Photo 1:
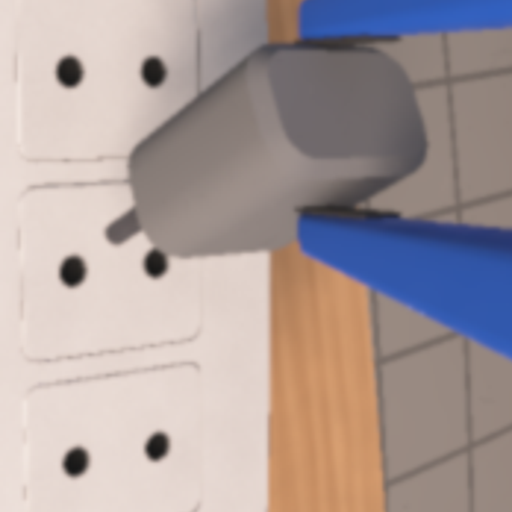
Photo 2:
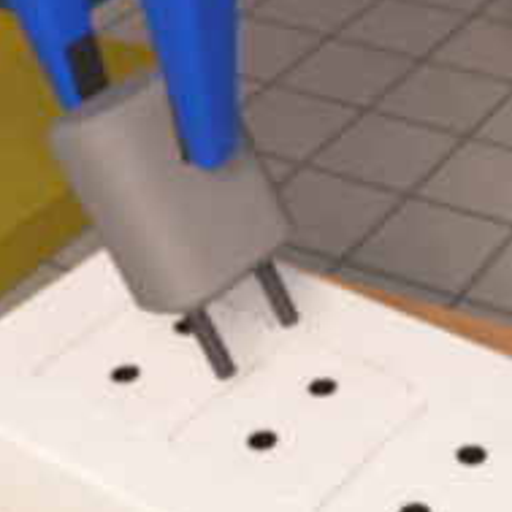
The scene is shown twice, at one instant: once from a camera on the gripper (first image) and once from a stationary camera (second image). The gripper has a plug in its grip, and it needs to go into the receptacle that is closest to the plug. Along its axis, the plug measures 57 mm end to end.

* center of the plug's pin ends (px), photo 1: (157, 232)
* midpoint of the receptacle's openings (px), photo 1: (115, 267)
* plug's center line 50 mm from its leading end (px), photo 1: (321, 123)
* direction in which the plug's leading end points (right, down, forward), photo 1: [-0.45, 0.41, 0.79]
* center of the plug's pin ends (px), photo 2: (260, 349)
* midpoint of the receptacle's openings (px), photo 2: (293, 413)
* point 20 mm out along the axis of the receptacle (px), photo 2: (282, 337)
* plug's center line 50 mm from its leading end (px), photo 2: (144, 124)
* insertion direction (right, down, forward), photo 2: [-0.01, 0.76, 0.65]
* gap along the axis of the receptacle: 1.26 cm
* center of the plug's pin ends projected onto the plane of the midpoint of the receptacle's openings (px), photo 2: (267, 396)
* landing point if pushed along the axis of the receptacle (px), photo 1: (120, 227)
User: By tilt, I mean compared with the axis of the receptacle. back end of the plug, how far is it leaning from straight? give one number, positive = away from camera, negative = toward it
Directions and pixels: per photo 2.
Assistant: +17°
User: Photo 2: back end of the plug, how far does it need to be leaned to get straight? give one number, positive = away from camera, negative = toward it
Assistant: -17°
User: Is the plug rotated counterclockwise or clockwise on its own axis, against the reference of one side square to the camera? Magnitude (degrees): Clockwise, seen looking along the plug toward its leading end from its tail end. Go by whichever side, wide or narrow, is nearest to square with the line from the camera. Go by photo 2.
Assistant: counterclockwise, 34°
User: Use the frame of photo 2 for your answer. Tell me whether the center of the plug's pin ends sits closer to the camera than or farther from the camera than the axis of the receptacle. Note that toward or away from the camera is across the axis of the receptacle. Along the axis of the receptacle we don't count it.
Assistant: farther
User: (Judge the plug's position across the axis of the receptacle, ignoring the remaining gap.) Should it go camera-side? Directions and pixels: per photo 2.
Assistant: Yes.
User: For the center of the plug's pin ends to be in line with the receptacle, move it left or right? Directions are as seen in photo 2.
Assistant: right
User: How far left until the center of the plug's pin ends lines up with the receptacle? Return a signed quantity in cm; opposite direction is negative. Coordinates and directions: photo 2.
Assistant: -0.45
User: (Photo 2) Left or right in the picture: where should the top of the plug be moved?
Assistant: Right
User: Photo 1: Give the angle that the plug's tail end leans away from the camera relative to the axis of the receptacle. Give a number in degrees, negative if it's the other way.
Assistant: -7
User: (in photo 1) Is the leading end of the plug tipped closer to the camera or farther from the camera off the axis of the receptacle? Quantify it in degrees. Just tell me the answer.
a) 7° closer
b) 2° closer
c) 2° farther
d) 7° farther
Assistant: d
